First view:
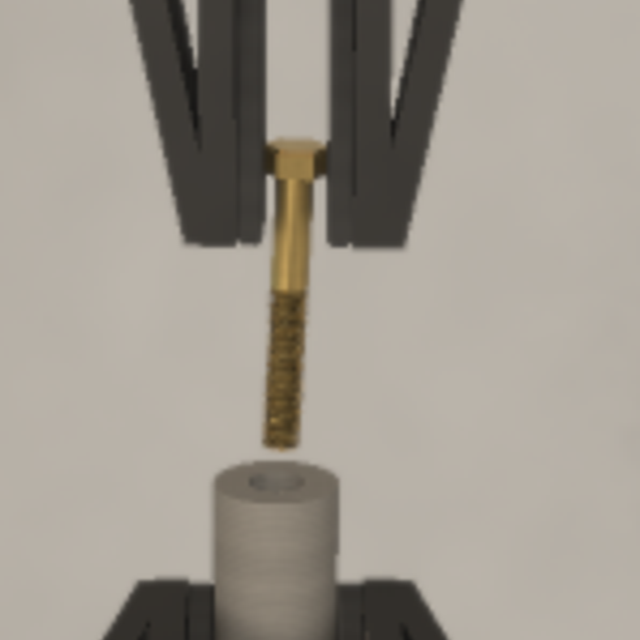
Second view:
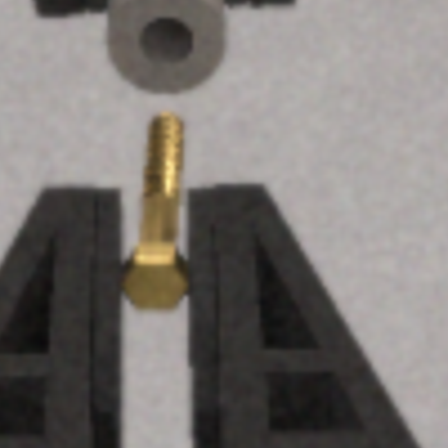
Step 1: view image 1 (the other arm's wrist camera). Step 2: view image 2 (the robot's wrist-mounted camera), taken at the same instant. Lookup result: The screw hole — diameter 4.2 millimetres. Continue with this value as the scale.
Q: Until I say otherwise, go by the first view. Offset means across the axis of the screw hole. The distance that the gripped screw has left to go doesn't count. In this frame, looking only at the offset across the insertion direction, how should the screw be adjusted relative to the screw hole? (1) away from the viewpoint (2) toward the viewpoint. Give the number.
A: 2

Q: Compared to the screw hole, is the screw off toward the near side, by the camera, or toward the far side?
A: Toward the far side, 7.5 mm.

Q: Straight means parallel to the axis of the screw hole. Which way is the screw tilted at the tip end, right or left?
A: Left

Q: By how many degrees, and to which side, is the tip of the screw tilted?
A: 3° to the left
